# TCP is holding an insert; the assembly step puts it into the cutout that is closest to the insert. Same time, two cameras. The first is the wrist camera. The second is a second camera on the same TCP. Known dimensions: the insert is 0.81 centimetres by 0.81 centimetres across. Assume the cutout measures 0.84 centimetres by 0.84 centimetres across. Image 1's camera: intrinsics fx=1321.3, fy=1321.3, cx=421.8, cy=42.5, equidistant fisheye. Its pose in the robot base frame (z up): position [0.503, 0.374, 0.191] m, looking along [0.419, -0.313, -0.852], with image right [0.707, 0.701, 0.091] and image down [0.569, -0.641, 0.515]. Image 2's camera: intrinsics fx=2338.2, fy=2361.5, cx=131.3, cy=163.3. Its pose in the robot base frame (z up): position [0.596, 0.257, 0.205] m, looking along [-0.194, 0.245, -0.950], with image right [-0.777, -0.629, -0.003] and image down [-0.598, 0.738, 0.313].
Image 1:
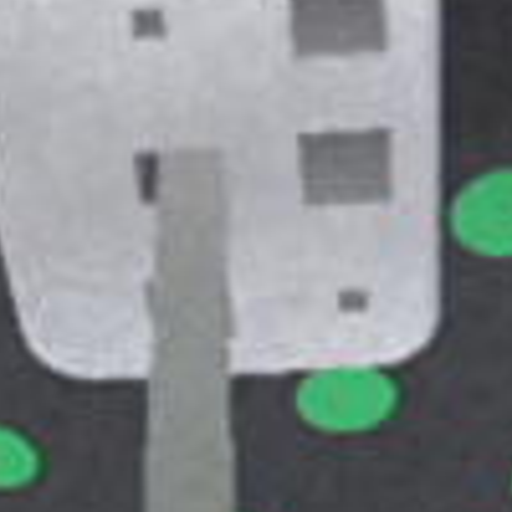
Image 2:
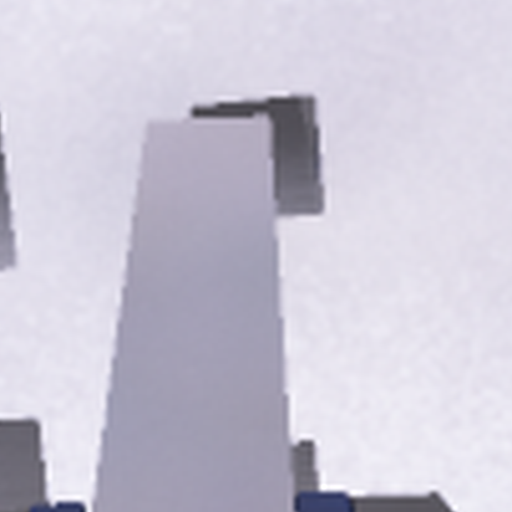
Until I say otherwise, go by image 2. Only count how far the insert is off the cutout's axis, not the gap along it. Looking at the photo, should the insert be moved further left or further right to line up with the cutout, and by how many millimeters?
Further right, 3.3 mm
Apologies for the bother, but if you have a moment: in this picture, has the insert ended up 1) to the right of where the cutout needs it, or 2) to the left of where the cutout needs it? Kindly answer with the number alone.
2
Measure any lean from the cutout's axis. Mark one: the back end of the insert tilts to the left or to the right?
left
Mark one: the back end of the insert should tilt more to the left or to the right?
right
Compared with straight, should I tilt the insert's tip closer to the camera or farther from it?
Closer to the camera.
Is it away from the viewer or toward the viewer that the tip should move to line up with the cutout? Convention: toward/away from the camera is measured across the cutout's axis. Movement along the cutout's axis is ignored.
toward
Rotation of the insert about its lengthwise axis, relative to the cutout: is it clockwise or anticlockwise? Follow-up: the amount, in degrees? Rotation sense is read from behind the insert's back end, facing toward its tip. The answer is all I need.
3 degrees clockwise
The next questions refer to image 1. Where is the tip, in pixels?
(193, 174)
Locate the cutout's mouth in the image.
(168, 177)
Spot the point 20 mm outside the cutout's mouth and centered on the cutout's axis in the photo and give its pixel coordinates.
(157, 281)
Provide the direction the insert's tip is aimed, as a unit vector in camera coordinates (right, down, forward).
[-0.12, -0.56, 0.82]
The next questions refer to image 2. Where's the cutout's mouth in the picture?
(257, 160)
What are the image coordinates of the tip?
(210, 178)
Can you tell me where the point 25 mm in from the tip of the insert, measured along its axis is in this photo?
(206, 297)
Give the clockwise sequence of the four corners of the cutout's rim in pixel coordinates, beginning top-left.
(189, 106), (315, 93), (325, 213), (201, 226)
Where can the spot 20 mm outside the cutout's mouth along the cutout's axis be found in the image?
(274, 267)
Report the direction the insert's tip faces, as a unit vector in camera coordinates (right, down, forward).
[0.04, -0.26, 0.96]
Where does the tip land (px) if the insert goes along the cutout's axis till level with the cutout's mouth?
(210, 175)
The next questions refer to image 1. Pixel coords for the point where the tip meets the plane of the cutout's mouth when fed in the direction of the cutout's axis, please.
(193, 172)
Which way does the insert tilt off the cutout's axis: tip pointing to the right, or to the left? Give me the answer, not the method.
left
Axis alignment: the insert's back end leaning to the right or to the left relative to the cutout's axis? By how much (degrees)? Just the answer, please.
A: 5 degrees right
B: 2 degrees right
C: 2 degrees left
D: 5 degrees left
B
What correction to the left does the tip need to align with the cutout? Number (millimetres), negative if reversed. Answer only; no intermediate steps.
3.1
